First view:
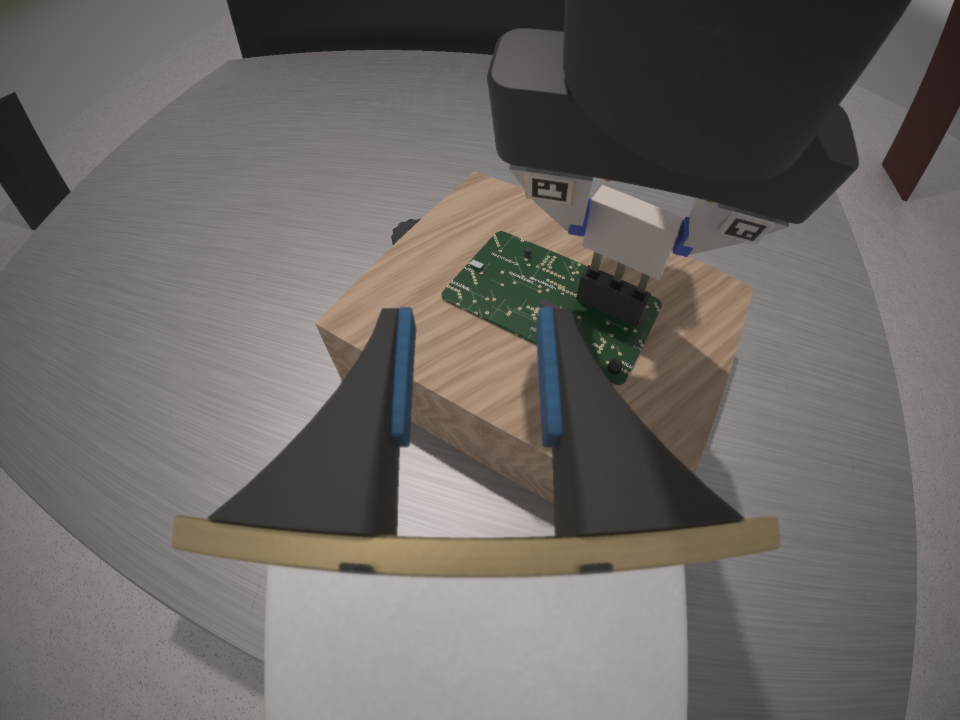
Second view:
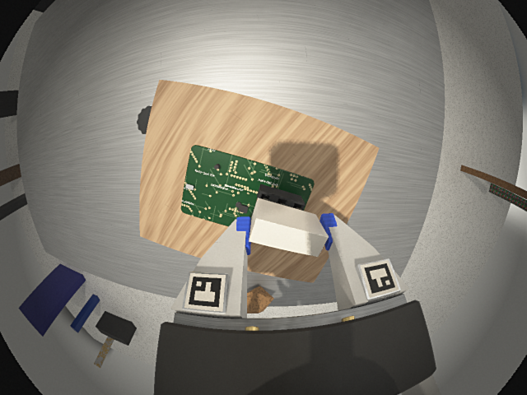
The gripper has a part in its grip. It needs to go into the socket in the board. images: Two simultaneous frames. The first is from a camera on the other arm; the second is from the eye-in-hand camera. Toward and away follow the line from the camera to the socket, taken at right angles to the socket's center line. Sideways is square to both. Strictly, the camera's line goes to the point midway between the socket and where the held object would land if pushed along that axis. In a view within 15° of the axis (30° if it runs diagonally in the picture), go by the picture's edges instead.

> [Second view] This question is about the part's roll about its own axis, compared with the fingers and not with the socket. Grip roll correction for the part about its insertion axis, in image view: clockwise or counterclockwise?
counterclockwise

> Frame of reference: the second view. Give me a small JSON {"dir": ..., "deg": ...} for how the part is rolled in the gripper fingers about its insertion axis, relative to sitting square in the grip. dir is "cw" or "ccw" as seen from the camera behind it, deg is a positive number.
{"dir": "cw", "deg": 19.2}

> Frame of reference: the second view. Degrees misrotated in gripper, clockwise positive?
+19.2°
